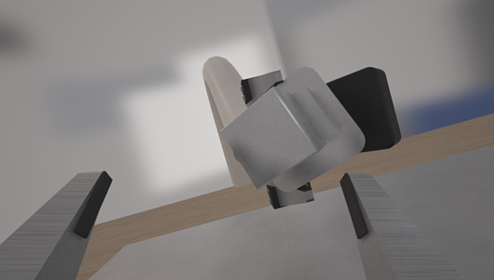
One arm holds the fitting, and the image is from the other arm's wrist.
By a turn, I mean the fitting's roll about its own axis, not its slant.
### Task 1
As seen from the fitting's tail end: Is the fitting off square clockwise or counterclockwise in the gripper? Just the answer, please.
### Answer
clockwise
